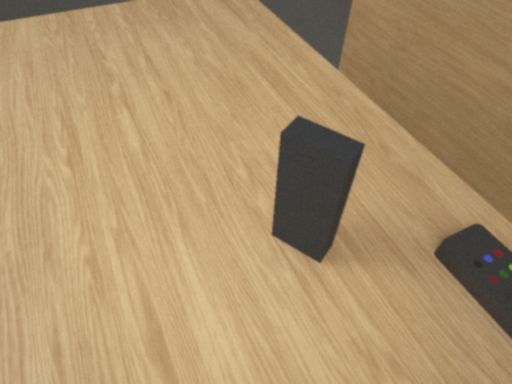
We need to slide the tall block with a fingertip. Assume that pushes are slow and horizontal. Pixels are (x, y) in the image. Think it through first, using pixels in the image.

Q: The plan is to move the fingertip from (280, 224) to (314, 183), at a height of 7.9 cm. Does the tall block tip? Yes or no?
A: Center of mass: (310, 197)
The push is 7.9 cm up, and the edge of the base is 1.2 cm past the center of mass.
Tipping takes table friction over about 0.2, and most tables have more.
Answer: Yes
